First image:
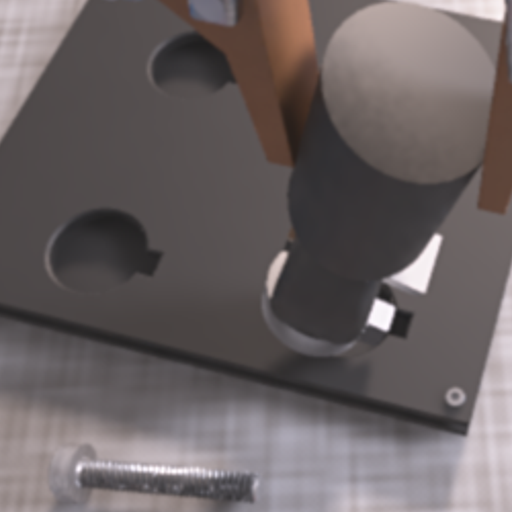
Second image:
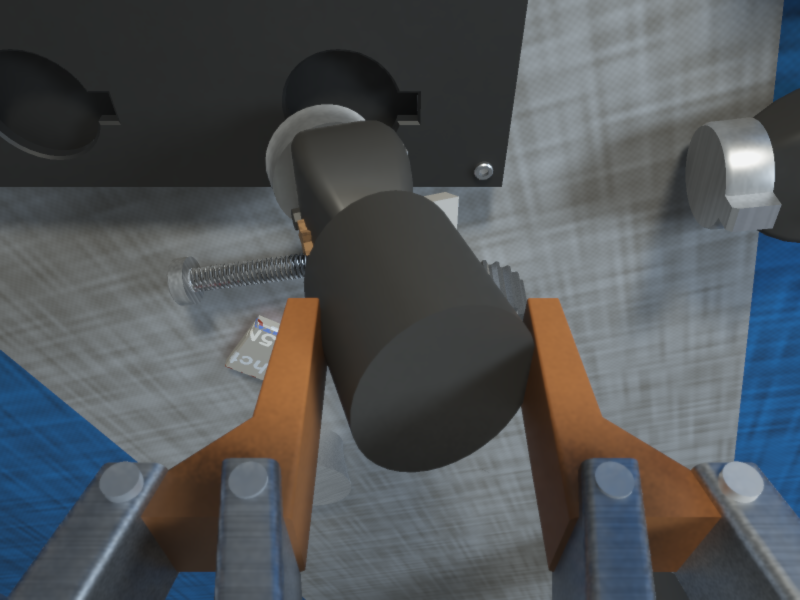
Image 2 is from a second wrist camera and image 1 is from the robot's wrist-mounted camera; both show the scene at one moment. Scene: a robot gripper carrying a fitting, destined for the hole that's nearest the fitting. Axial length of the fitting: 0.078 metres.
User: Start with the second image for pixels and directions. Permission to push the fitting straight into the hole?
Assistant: Not yet. Tilt the fitting's rear end 18 deg to the left and 8 deg away from the viewer, pivoting on its tip. Shift the fitting 3.2 mm to the right and 7.9 mm toward the viewer. Then guide it straight in.
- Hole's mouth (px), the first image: (344, 310)
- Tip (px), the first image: (314, 309)
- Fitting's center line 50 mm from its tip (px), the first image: (368, 193)
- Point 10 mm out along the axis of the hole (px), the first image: (340, 291)
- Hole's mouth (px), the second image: (342, 108)
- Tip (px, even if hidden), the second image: (321, 157)
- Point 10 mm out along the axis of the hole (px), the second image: (339, 130)
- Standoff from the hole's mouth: 10.1 mm
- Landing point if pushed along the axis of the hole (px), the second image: (325, 134)
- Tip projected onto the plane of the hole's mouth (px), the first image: (319, 328)
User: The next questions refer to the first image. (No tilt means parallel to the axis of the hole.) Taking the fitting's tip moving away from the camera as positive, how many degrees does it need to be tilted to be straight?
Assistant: -6°
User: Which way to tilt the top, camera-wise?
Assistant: Away from the camera.
